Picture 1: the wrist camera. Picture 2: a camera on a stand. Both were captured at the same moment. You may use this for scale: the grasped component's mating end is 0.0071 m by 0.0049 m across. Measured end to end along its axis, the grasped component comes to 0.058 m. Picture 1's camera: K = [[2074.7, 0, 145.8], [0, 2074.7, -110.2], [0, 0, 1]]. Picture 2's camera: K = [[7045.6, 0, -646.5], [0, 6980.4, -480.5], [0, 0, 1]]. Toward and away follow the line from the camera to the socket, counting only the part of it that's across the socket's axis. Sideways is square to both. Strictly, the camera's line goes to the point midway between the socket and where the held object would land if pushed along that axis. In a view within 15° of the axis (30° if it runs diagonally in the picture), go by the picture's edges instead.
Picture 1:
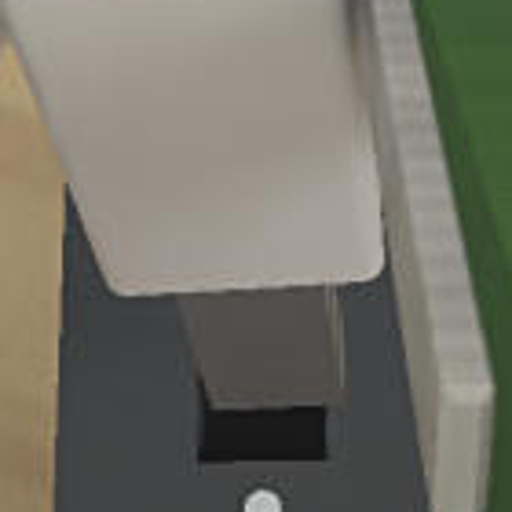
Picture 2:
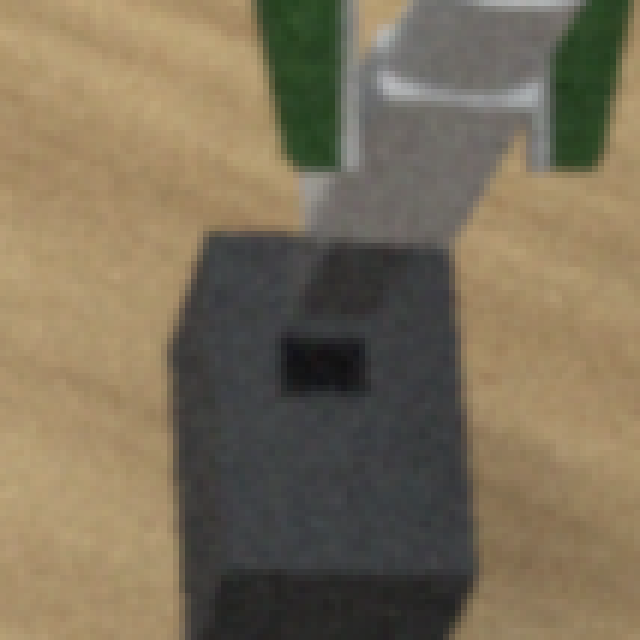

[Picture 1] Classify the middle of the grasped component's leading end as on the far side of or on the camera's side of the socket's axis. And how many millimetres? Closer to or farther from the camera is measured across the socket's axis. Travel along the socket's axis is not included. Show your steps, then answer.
Picture 1: tip at [279, 366], socket at [261, 415]
Picture 2: tip at [329, 294], socket at [324, 365]
Let g be the gap along the axis, d the offset away from picture 1's camera, and s the offset to the right in picture 1
s ≈ 1.2 mm
In picture 1 it looks 2.5 mm out along the axis: 0.37 g + 0.93 d - 0.01 s = 2.5
In picture 2 it looks 5.9 mm out along the axis: 0.47 g - 0.81 d - 0.35 s = 5.9
Solving: g = 10.7 mm, d = -1.6 mm
=> camera's side, 1.6 mm
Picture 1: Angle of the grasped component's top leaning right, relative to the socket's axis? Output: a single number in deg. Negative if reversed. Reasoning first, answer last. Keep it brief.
Tip at [279, 366]
30 mm back along its center line: [204, 80]
If it were straight, that would be at [262, 84]
The difference has a component of 57.8 px left
At about 23.48 px/mm, that's 57.8 / 23.48 = 2.5 mm
Its top leans asin(2.5 / 30) = 5° that way, so its tip points right
=> -5
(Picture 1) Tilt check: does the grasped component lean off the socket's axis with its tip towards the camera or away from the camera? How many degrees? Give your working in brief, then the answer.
If it were straight, the grasped component would be seen about 23° from end-on
It's seen about 24° from end-on
Its top leans 24 - 23 = 1° away from the camera, so its tip points towards the camera
=> towards, 1°
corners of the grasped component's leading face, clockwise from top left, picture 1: [213, 328], [342, 320], [347, 406], [214, 412]
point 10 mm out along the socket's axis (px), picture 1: [255, 346]
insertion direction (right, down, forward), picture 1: [0.08, 0.59, 0.81]
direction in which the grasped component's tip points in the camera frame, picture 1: [0.16, 0.59, 0.79]
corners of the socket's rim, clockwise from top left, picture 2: [279, 336], [365, 339], [369, 395], [282, 392]
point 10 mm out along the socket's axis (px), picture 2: [343, 314]
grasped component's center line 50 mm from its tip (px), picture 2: [483, 23]
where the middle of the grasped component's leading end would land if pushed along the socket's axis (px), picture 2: [308, 349]
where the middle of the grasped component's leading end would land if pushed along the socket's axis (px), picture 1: [283, 440]
